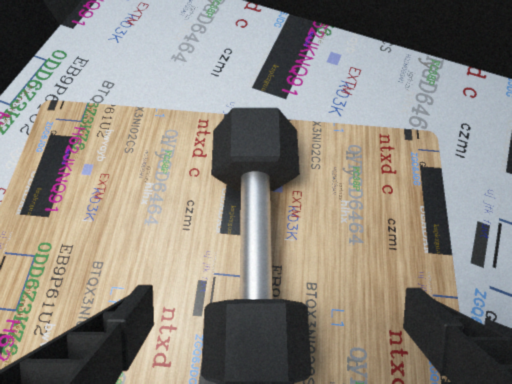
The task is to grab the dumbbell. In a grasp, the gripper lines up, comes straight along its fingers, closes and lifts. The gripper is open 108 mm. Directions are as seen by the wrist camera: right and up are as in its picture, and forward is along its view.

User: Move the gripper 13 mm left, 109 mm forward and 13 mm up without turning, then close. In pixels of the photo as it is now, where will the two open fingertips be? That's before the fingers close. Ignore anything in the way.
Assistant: (180, 240) and (323, 241)

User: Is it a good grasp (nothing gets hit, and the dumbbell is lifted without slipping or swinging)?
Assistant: No

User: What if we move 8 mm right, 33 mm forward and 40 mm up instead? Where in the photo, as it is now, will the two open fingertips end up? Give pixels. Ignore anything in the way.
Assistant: (188, 209) and (392, 211)
